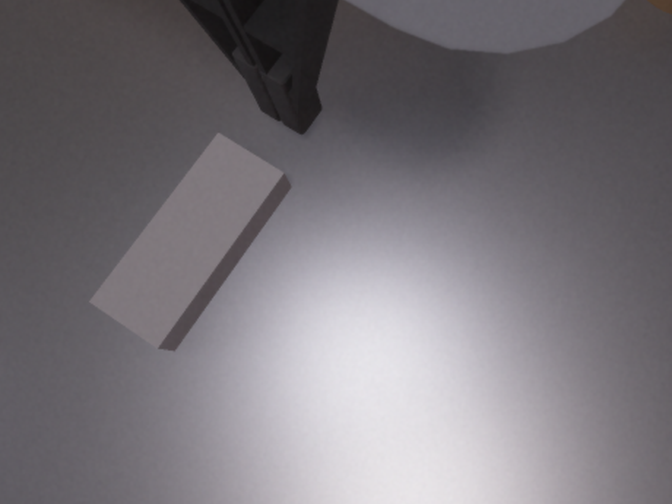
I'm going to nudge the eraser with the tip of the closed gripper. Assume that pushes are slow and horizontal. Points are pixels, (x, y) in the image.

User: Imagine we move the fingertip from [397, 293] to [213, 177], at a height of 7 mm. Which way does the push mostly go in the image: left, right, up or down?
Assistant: left

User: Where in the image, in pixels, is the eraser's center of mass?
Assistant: [196, 240]

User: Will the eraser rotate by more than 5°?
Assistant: Yes
